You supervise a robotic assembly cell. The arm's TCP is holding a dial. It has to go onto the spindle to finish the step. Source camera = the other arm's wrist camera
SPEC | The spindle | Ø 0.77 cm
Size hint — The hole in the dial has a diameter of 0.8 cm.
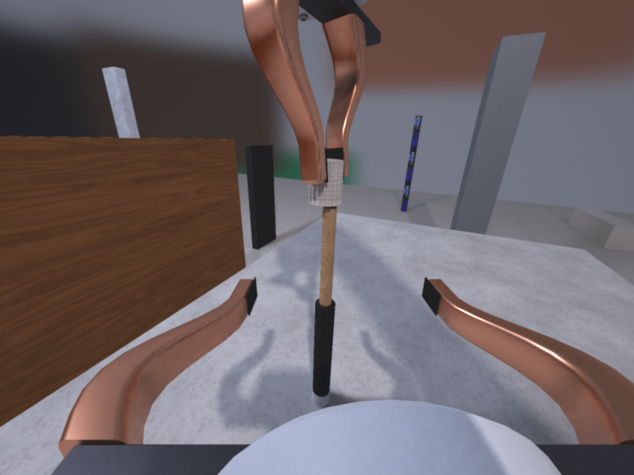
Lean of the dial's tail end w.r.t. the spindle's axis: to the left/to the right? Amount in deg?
0°
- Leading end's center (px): [324, 202]
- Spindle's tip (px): [329, 207]
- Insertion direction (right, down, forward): [-0.03, 0.93, 0.37]
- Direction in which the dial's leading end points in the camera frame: [-0.03, 0.93, 0.37]
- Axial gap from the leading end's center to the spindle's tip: 2.0 mm
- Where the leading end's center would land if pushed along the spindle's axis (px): [324, 206]
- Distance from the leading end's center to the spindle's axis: 3.3 mm
